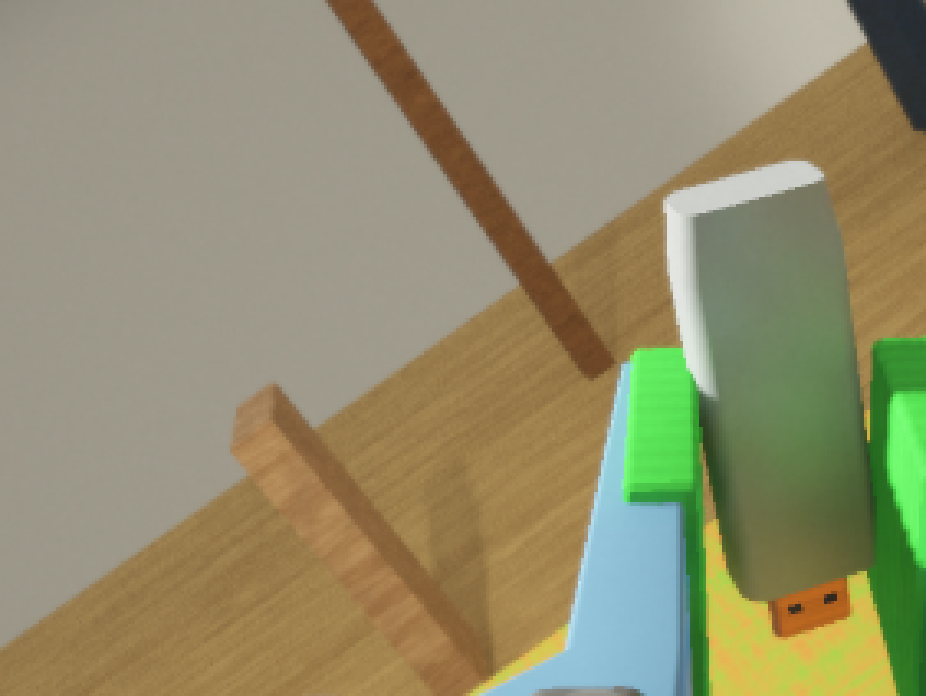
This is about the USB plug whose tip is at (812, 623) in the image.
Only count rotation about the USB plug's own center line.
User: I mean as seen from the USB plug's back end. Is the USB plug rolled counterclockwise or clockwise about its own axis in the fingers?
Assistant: Counterclockwise
